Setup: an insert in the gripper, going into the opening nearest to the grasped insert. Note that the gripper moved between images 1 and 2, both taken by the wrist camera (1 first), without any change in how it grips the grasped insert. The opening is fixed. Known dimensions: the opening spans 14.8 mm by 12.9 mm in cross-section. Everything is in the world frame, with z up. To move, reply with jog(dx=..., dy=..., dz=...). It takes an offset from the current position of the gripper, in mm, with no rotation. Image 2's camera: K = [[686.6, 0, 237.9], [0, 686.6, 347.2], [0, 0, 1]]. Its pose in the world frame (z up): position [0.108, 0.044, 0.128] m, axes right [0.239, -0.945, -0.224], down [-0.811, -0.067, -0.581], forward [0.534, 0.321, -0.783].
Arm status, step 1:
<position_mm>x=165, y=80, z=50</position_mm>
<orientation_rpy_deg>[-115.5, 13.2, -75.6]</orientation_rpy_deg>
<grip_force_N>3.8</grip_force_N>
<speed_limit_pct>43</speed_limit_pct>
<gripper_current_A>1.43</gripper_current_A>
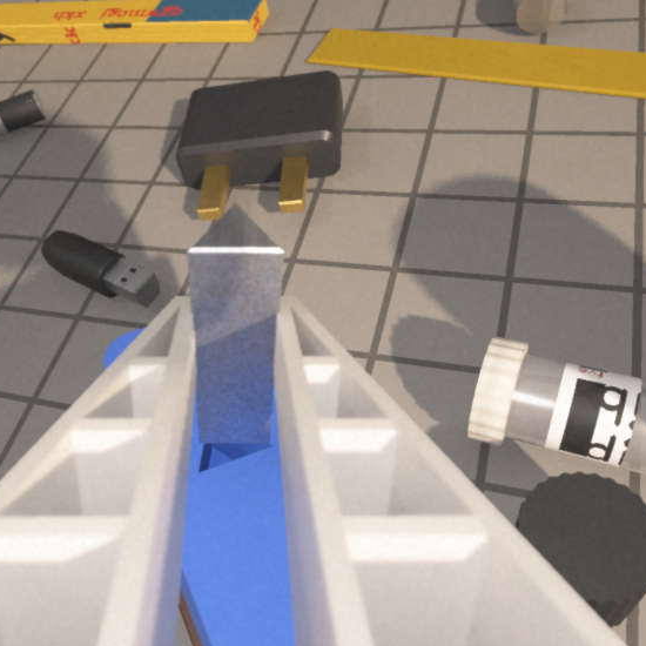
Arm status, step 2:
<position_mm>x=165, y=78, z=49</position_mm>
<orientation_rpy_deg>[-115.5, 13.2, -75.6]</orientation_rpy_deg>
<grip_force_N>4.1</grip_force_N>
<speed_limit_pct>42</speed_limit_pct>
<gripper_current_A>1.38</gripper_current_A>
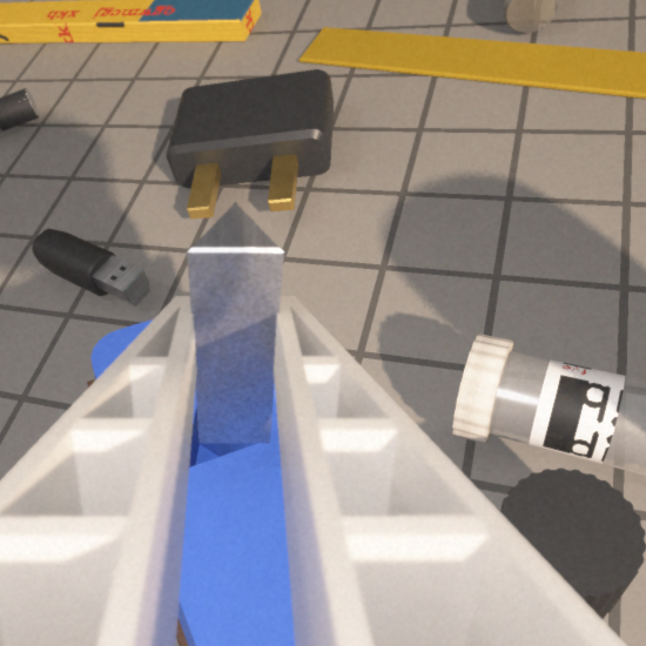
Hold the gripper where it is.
jog(dx=0, dy=0, dz=0)
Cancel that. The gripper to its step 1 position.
jog(dx=0, dy=2, dz=1)
